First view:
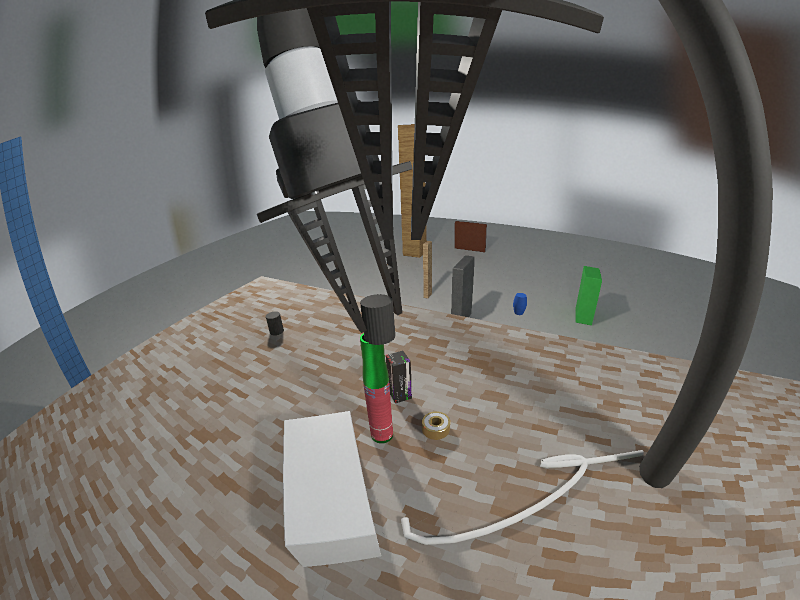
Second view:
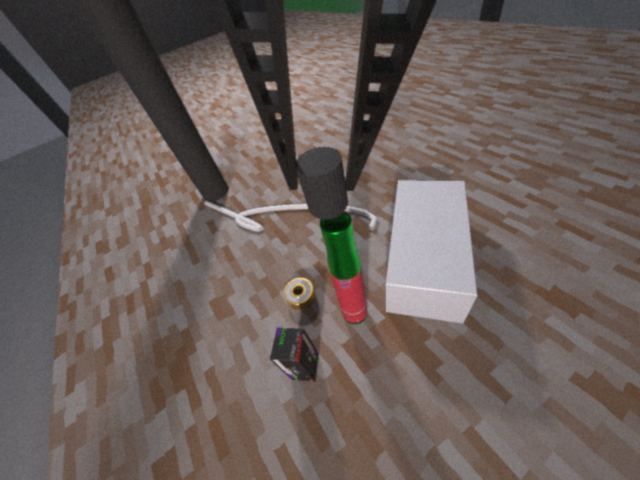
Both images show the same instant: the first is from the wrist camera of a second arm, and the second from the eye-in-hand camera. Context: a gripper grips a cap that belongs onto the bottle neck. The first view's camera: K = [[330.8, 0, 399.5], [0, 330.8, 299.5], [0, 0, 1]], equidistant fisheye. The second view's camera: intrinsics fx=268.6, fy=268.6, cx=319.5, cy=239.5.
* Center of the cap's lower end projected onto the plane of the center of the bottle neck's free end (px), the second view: [329, 209]
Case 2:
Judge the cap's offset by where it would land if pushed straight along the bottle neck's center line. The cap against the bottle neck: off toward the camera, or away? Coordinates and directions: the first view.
toward the camera
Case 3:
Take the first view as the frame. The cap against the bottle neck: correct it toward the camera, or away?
away
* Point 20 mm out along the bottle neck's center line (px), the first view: [369, 314]
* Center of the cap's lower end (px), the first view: [380, 336]
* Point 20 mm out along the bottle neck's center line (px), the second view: [329, 193]
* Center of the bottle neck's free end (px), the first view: [371, 336]
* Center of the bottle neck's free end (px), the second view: [335, 221]
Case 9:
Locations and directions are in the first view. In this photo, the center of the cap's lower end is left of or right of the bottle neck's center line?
Right
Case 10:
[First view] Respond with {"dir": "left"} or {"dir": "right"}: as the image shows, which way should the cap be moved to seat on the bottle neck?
{"dir": "left"}
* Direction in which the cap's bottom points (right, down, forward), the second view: [0.19, 0.60, 0.77]
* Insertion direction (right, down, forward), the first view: [0.04, 0.89, 0.45]
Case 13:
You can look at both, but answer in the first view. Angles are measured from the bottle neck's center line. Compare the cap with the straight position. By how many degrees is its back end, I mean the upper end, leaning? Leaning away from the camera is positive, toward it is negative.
+2°
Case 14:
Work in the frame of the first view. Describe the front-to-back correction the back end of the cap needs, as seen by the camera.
Leaning toward the camera
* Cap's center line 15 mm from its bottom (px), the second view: [323, 183]
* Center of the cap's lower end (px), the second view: [328, 204]
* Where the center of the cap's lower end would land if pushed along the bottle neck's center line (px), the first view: [380, 341]
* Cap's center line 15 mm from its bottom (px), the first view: [378, 318]
